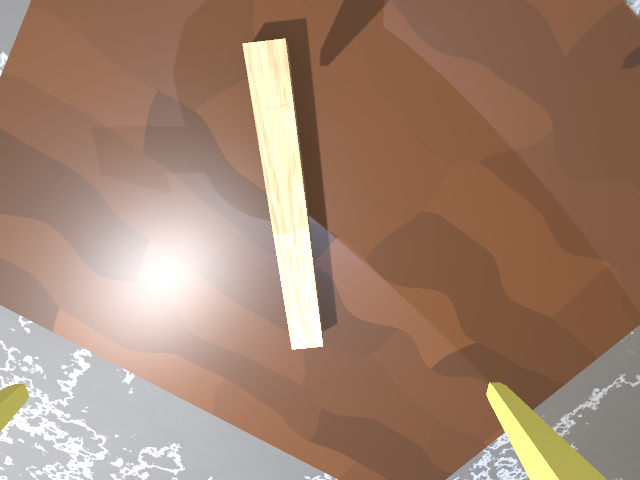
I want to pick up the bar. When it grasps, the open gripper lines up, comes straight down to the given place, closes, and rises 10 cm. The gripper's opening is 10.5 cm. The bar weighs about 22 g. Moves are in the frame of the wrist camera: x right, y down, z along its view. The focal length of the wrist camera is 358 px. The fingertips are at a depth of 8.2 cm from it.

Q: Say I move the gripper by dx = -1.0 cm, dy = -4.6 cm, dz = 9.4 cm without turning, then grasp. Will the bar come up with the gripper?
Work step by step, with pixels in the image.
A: Open fingertips: (164, 216) and (378, 217)
Their height above the table: 1.0 cm
Way in: clear.
The fingers overlap it by 0.4 cm from their tips.
Width at the pads: 1.7 cm
Once gripped, the pads press on it about 5° from head-on.
Weight: about 22 g
Center of mass: (290, 214), 0.1 cm horizontally from the middle of where it's gripped
The pads can hold that.
Answer: Yes

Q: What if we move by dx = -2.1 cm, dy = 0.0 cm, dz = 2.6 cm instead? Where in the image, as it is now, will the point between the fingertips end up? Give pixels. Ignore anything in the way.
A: (206, 352)

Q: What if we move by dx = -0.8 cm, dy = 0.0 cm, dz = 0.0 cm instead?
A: (224, 389)

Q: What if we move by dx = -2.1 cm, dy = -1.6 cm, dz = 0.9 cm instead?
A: (182, 311)
